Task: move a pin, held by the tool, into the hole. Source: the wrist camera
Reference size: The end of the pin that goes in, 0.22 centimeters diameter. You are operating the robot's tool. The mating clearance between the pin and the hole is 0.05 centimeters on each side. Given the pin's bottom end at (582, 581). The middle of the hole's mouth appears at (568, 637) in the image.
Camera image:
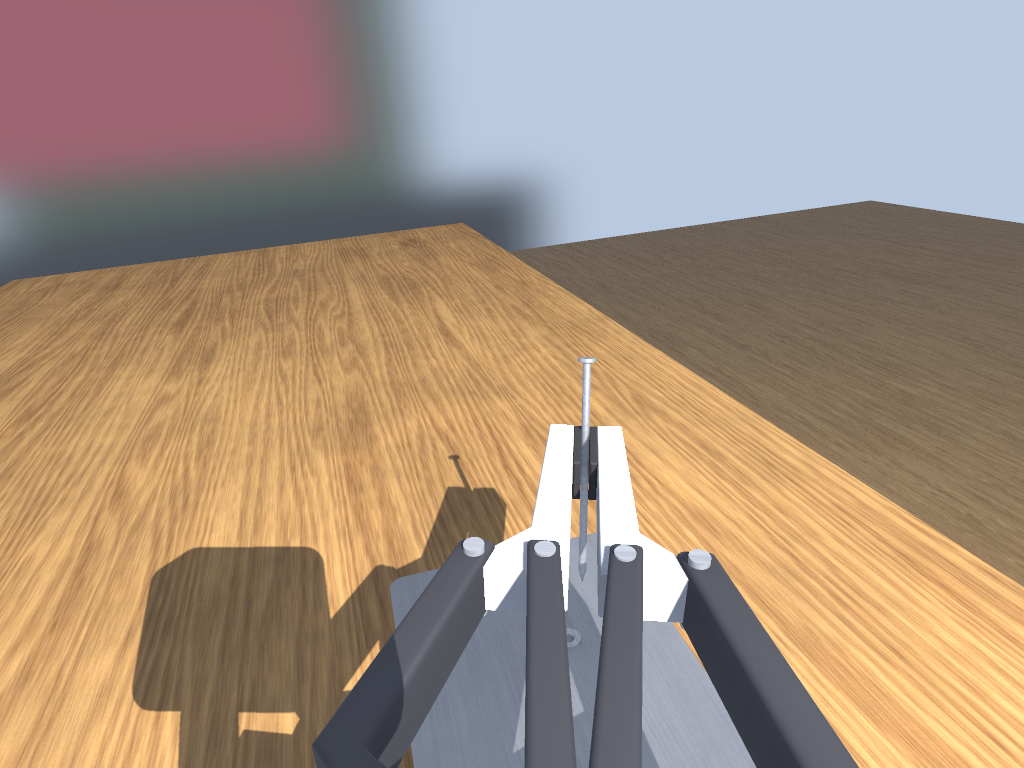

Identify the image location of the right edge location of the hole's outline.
(574, 637)
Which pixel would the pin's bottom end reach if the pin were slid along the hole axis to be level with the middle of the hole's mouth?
(583, 625)
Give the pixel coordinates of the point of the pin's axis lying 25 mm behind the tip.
(583, 498)
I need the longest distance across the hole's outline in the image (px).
11
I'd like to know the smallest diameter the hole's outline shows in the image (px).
8
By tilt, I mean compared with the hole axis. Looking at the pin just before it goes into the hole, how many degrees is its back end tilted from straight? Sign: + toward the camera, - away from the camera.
-16°
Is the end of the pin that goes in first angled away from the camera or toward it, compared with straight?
toward
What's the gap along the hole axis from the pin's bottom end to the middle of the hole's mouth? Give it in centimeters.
1.68 cm
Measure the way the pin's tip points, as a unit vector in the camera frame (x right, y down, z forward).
[-0.01, 0.99, 0.13]
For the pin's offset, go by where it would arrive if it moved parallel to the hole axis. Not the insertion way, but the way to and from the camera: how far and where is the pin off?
4.7 mm too far from the camera
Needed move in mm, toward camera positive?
4.7 mm
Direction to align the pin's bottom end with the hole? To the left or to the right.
Left
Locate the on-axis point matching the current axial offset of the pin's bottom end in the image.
(566, 592)
